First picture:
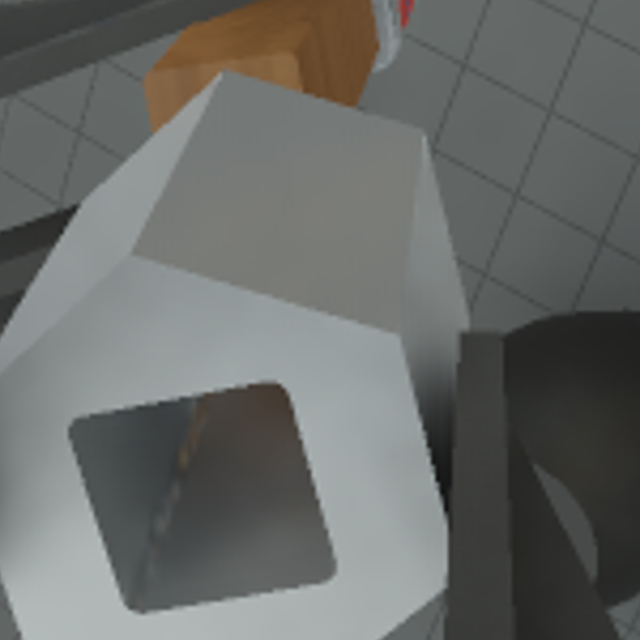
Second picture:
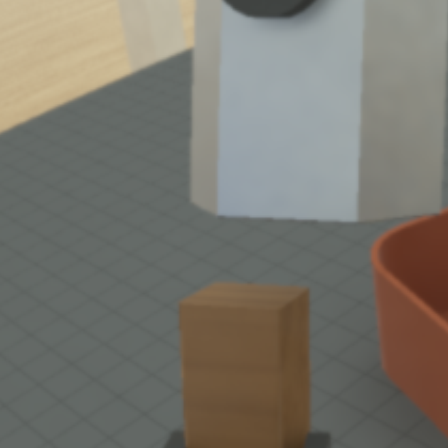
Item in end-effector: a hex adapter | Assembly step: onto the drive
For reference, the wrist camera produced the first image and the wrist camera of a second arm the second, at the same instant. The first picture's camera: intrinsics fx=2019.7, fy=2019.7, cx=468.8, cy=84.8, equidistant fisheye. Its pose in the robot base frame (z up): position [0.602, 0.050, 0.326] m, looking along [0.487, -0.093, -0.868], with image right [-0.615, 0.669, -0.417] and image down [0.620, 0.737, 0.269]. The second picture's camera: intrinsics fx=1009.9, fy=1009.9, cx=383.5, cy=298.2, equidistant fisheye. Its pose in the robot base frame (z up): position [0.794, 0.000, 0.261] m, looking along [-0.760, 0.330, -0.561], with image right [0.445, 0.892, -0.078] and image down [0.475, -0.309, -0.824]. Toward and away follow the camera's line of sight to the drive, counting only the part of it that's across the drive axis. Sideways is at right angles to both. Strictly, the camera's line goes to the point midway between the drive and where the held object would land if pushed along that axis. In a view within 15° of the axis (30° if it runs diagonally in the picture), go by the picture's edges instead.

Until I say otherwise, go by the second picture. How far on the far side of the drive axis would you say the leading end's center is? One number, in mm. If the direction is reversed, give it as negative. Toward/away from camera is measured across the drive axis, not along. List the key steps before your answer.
The second picture: leading end at (312, 209), drive at (245, 294)
The first picture: leading end at (276, 259), drive at (231, 138)
Let g be the gap along the axis, d the offset away from the second picture's camera, and s the offset to the right in the second picture
s ≈ 8.2 mm
In the second picture it looks 10.1 mm out along the axis: 0.98 g + 0.21 d - 0.01 s = 10.1
In the first picture it looks 6.2 mm out along the axis: 0.31 g - 0.81 d + 0.5 s = 6.2
Solving: g = 10.1 mm, d = 1.3 mm
Answer: 1.3

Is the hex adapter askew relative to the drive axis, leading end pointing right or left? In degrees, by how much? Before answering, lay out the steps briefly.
Leading end at (312, 209)
20 mm back along its center line: (317, 41)
If it were straight, that would be at (312, 41)
The difference has a component of 5.1 px right
At about 8.47 px/mm, that's 5.1 / 8.47 = 0.6 mm
Its back end leans asin(0.6 / 20) = 2° that way, so its leading end points left
Answer: left, 2 degrees

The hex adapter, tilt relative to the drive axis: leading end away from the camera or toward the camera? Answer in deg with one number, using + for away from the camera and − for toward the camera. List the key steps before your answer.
If it were straight, the hex adapter would be seen about 83° from end-on
It's seen about 84° from end-on
Its back end leans 84 - 83 = 1° away from the camera, so its leading end points toward the camera
Answer: -1

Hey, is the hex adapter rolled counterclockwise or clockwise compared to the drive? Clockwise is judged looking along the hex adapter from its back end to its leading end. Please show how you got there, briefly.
Across its leading end, its midline runs from (197, 204) to (432, 215)
Matched to the drive, that would run from (200, 203) to (431, 215)
So it's rolled about 4° counterclockwise
Answer: counterclockwise

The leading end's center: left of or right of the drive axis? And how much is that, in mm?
right, 8.2 mm

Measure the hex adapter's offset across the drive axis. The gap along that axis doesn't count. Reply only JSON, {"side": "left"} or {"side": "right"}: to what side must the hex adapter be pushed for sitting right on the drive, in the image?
{"side": "left"}
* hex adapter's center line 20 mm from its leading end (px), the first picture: (245, 361)
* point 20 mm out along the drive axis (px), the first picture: (187, 213)
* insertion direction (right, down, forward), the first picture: [0.05, -0.24, 0.97]
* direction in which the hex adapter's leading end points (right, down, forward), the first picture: [0.01, -0.26, 0.97]
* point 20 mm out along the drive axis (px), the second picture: (242, 127)
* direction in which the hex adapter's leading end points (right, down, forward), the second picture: [-0.03, 0.98, 0.19]
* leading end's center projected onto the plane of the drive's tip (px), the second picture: (312, 291)
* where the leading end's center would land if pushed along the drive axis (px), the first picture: (293, 219)
